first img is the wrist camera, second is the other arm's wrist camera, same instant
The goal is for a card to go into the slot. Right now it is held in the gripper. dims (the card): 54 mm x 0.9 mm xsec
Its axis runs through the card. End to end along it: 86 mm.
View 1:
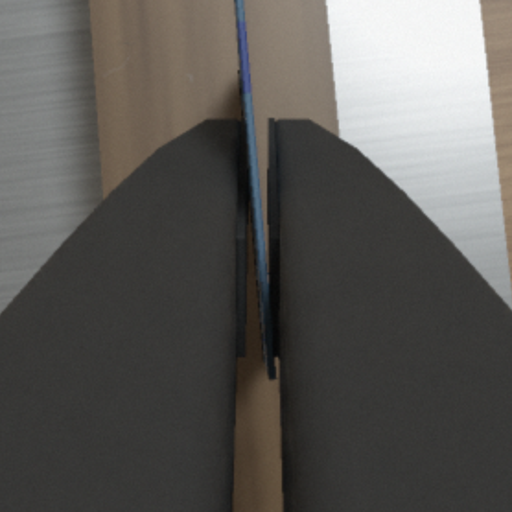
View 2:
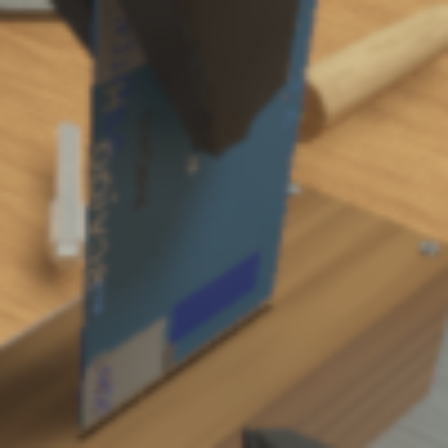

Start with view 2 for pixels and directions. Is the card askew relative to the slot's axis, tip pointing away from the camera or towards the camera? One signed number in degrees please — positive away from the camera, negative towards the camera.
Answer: 0

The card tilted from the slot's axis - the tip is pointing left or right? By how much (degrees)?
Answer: 0°

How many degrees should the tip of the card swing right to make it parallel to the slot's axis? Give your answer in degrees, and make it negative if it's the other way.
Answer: 0

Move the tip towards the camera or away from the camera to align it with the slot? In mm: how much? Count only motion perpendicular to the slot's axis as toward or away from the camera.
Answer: 0.0 mm

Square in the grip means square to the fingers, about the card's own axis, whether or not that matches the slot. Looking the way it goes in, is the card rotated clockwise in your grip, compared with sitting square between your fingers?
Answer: No

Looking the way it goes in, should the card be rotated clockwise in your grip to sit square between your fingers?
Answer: Yes
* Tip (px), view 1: (254, 212)
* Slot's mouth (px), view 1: (254, 213)
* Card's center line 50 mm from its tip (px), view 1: (252, 178)
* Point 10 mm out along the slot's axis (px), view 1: (253, 208)
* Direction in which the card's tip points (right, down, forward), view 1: [0.00, 0.13, 0.99]
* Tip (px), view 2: (181, 358)
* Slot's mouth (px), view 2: (180, 368)
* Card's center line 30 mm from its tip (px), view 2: (196, 207)
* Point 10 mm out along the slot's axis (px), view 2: (185, 322)
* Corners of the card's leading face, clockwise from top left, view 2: (83, 424), (264, 298), (268, 300), (87, 426)
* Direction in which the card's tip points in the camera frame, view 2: [-0.01, 0.74, 0.67]
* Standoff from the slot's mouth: 2.2 mm
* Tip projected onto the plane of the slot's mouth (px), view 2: (180, 368)
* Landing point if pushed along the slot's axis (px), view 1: (254, 213)

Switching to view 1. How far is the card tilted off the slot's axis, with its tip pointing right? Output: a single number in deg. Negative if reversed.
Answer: 0
